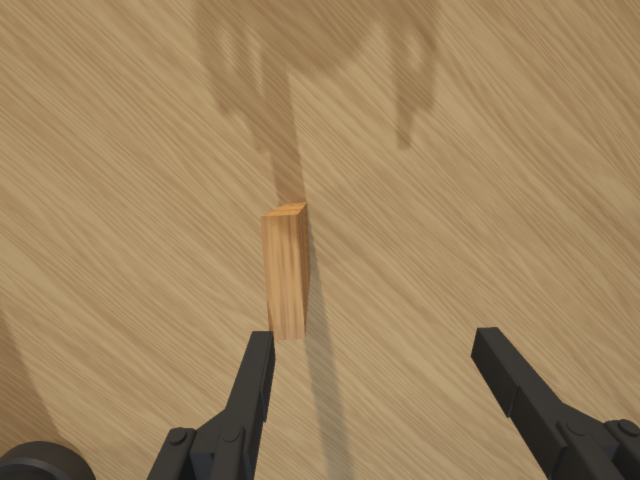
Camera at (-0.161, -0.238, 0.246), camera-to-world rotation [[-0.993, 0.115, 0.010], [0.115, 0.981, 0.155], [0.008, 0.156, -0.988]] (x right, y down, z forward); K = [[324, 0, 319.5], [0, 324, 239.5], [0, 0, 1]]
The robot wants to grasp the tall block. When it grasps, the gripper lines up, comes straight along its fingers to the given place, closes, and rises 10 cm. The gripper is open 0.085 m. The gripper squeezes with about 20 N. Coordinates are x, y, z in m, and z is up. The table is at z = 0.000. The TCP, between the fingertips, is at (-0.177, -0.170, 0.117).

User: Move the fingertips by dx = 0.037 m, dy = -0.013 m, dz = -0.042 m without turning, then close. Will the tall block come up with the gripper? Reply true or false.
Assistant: true

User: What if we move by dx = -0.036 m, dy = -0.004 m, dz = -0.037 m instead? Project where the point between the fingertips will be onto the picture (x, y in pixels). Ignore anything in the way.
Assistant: (429, 297)

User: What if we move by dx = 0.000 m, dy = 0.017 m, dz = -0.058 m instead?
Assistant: (360, 324)

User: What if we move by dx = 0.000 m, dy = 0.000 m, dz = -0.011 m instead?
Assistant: (370, 332)

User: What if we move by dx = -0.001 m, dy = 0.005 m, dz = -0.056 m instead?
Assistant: (360, 307)

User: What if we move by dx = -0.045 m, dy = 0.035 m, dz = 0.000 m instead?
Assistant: (481, 406)

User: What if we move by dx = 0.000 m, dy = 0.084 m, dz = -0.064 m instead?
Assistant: (368, 416)

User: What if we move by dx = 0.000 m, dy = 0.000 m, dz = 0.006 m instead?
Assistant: (376, 351)
